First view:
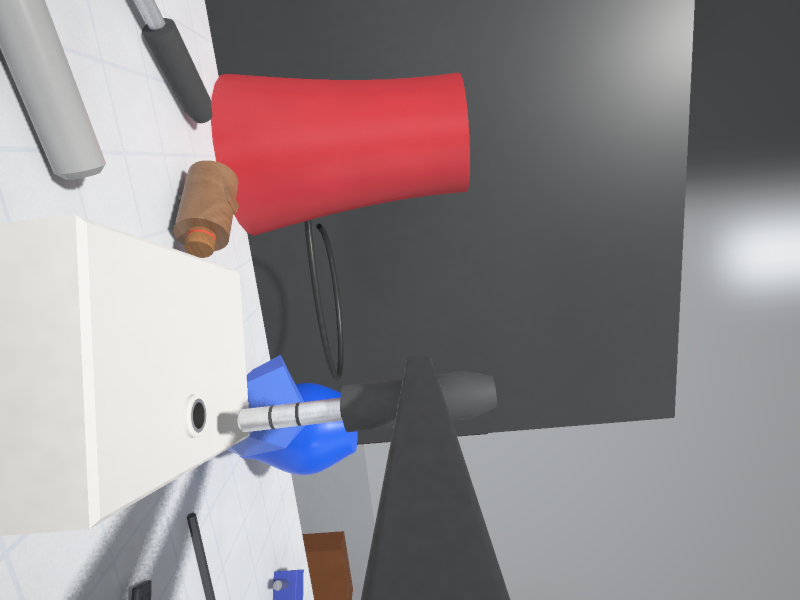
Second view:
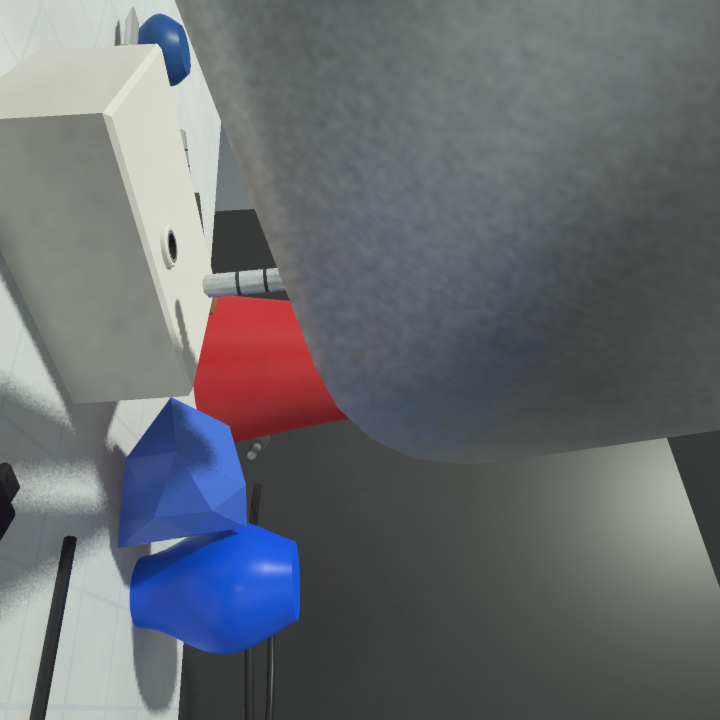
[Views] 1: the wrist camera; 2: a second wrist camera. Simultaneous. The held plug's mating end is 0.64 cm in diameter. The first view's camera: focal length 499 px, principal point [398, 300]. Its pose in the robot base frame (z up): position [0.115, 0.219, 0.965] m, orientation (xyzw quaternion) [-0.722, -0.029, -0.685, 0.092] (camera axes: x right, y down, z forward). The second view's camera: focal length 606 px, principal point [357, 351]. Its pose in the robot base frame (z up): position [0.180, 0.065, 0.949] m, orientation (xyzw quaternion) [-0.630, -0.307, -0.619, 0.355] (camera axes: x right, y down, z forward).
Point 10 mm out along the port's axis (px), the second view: [210, 243]
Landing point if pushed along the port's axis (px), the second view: [179, 288]
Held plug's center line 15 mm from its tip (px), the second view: [259, 281]
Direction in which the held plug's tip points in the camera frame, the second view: [-0.99, 0.10, -0.03]
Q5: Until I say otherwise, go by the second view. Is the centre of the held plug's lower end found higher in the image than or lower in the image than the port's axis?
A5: Lower
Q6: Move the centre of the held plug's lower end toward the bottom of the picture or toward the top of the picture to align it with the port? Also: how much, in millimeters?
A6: Up, 11.3 mm
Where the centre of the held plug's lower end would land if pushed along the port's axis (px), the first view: [216, 423]
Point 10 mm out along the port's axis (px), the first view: [236, 412]
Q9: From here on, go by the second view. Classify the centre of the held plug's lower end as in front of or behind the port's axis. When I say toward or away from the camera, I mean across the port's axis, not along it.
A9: Behind
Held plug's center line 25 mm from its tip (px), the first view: [327, 410]
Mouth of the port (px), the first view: [198, 415]
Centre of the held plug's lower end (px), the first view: [240, 421]
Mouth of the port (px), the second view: [172, 246]
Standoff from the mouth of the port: 6.9 mm
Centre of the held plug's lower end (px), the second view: [204, 286]
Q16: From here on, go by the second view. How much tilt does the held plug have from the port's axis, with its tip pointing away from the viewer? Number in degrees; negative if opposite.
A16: -1
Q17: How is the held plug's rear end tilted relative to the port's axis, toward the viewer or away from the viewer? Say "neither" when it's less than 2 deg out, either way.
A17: neither
